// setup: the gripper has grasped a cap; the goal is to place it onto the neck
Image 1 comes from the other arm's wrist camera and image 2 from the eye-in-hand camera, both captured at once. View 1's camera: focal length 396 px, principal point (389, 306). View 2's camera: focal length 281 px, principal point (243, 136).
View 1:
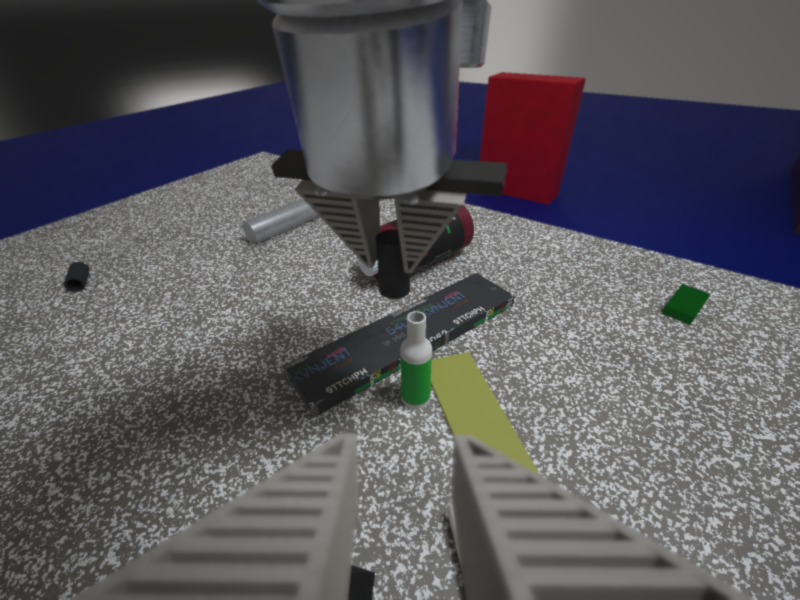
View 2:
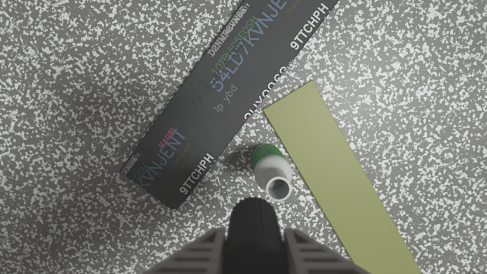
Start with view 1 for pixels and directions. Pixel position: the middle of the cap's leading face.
(394, 290)
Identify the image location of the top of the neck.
(416, 317)
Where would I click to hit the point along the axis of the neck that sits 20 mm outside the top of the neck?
(416, 287)
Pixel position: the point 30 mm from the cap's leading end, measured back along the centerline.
(392, 237)
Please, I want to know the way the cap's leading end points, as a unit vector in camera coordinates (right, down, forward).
[0.04, 0.79, 0.61]
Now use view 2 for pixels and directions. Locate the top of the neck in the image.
(278, 189)
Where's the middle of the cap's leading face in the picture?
(253, 219)
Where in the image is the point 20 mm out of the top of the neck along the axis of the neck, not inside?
(285, 207)
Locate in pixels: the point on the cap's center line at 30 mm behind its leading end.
(255, 270)
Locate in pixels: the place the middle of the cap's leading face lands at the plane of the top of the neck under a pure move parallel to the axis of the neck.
(252, 199)
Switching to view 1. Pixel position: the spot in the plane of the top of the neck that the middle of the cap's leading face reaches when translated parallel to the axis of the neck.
(395, 318)
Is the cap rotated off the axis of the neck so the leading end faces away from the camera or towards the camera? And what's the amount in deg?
0°
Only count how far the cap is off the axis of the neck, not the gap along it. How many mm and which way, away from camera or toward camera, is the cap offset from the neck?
1.4 mm toward the camera.
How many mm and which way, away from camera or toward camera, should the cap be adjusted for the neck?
1.4 mm away from the camera.
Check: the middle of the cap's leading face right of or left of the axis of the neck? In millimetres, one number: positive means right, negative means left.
-11.4
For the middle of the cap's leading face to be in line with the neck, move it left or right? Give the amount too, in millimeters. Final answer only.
right, 11.4 mm
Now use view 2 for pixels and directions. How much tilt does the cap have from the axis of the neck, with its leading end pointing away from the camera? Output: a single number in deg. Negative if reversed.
0
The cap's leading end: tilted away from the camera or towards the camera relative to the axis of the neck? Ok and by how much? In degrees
0°
